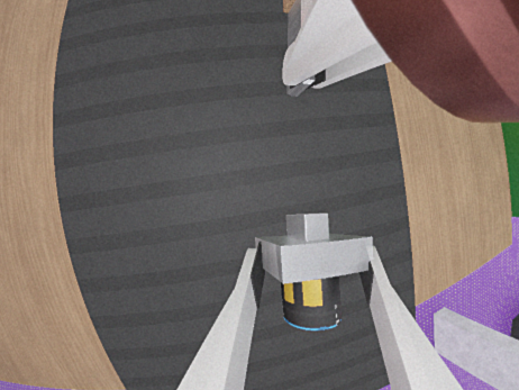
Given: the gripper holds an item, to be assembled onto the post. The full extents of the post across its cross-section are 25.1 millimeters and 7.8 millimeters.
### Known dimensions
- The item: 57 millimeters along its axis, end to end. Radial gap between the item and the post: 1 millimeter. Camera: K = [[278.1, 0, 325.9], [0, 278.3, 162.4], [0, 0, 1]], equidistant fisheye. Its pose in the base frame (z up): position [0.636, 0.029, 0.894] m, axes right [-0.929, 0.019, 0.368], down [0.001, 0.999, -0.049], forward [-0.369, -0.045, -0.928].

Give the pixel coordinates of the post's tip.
x=300, y=90

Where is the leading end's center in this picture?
x=305, y=213

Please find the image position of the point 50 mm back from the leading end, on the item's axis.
x=310, y=304

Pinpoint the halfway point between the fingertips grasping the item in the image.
x=311, y=257

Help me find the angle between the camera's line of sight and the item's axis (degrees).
90 degrees

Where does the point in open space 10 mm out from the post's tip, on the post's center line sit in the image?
x=300, y=106

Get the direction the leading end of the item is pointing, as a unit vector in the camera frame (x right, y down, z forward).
[-0.06, -0.98, 0.18]

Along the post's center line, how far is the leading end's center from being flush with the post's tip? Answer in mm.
69.2 mm

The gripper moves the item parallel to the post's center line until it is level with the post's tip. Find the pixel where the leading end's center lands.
x=301, y=88

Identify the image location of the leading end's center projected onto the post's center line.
x=303, y=213

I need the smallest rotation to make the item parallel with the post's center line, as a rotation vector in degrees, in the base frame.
[-5, 0, 1]

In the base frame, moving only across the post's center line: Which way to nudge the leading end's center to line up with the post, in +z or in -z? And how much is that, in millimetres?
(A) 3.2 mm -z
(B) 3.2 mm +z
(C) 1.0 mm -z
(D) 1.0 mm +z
A

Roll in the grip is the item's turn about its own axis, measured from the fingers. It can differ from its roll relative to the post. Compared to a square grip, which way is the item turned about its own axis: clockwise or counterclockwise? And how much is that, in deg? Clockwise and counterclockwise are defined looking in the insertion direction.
clockwise, 22 degrees

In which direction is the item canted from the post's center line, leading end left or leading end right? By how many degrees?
left, 1 degree

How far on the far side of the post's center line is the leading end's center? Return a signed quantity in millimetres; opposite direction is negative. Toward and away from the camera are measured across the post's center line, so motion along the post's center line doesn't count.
-3.1

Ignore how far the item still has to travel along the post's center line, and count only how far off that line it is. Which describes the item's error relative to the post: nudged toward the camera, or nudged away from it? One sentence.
It's nudged toward the camera.

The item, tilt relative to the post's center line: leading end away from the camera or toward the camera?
away

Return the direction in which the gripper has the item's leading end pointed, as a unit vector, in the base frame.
[-0.02, -0.99, -0.14]
